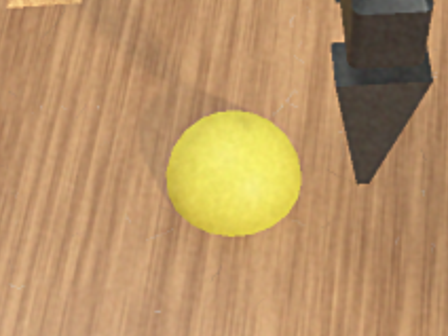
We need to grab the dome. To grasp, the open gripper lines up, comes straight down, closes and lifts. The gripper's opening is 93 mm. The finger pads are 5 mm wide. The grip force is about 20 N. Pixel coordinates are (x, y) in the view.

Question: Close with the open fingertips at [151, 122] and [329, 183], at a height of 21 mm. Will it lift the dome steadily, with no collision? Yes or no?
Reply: No
